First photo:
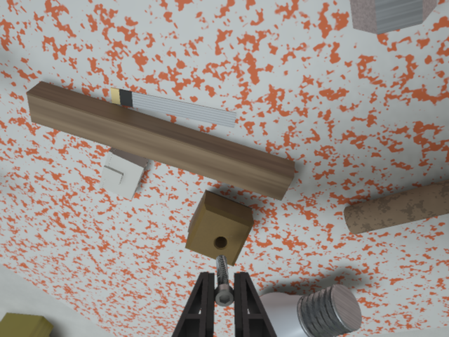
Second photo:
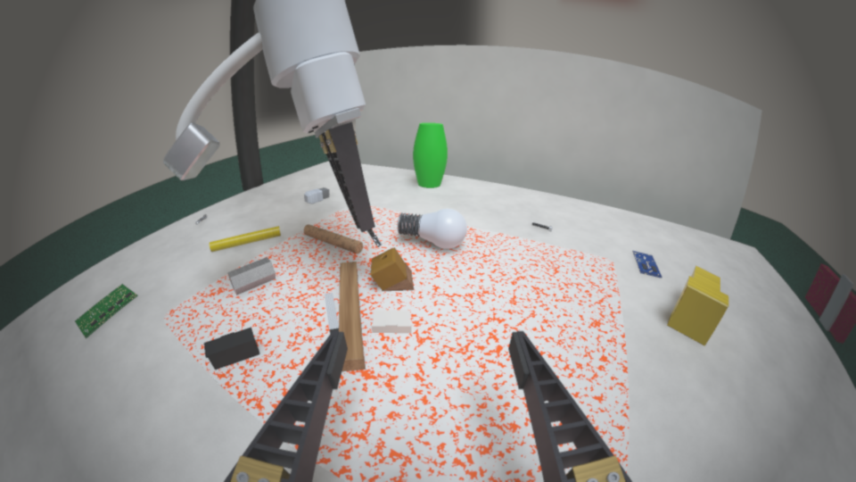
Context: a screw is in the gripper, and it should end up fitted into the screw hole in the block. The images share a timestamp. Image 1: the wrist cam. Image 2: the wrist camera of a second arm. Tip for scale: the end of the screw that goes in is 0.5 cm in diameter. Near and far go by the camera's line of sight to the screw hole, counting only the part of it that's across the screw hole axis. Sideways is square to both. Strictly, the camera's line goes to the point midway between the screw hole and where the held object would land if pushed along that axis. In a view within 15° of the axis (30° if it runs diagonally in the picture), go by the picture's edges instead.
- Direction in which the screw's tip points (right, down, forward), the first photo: [-0.05, -0.25, 0.97]
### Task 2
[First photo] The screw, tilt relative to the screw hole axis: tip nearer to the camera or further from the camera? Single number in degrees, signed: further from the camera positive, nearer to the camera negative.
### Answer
-1
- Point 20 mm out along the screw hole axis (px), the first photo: (220, 263)
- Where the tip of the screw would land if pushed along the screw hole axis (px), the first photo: (221, 248)
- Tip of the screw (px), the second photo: (379, 245)
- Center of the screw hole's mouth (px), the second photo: (383, 257)
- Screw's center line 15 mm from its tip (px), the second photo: (370, 232)
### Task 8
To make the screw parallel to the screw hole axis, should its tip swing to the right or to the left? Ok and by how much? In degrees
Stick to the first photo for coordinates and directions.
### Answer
Right, 3 deg
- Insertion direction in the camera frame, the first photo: [0.00, -0.23, 0.97]
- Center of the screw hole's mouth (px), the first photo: (221, 242)
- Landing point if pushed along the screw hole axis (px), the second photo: (386, 255)
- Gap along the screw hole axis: 11 mm
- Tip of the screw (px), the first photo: (221, 259)
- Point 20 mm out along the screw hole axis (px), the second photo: (372, 239)
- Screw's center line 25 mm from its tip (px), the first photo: (224, 292)
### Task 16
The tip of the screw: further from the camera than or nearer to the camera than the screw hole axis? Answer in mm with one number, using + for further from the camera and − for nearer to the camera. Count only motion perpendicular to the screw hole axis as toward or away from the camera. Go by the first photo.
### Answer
3
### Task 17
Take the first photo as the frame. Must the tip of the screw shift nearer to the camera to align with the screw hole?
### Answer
Yes
